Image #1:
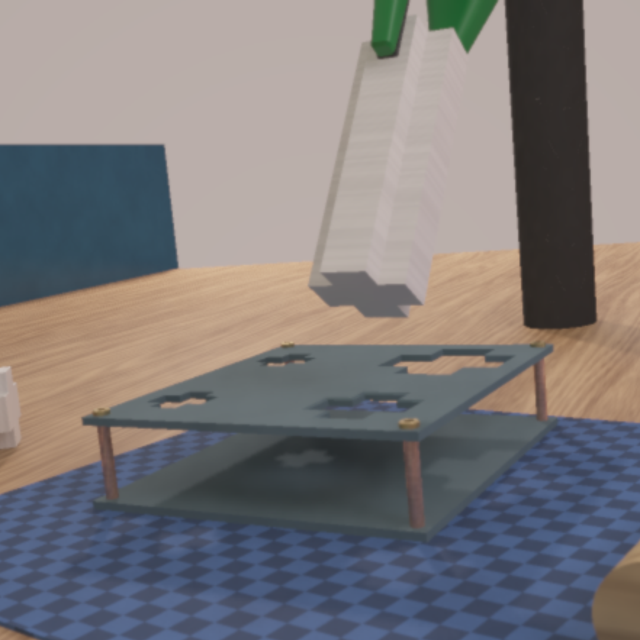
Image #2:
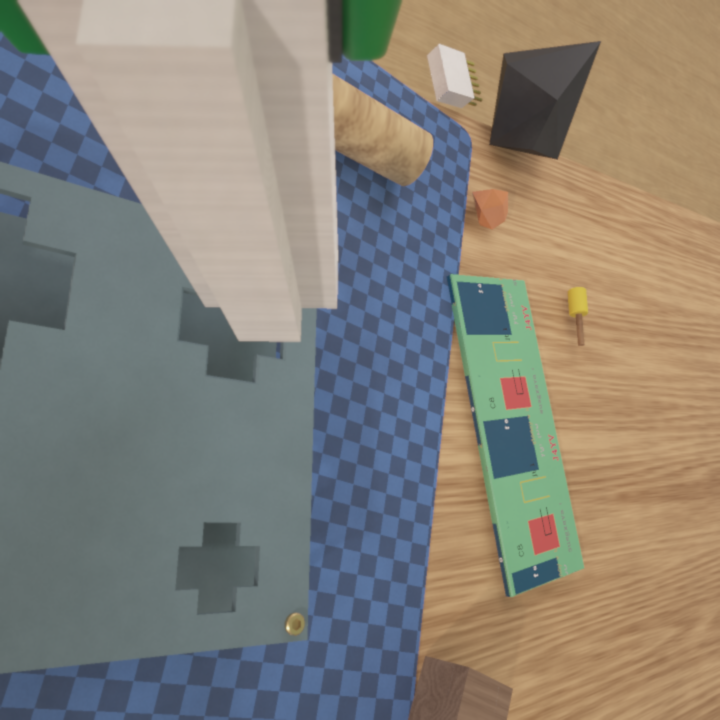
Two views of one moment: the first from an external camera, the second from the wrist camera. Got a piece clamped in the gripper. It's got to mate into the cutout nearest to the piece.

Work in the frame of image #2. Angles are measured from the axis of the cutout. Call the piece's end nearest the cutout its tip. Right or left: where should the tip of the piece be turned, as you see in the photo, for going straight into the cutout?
left
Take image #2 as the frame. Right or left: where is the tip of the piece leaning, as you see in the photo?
right
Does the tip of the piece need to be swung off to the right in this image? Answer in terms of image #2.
No.
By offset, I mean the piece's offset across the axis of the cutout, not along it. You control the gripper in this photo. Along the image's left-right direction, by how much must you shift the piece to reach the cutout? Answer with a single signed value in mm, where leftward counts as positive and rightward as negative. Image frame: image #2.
-5.3 mm
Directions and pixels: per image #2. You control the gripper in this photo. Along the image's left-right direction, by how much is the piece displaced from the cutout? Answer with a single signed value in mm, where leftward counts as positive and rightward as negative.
+5.3 mm
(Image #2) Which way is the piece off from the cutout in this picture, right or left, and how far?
Left, 5.3 mm
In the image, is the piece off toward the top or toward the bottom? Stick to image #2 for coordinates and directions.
Top
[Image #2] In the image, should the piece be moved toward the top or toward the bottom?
Bottom
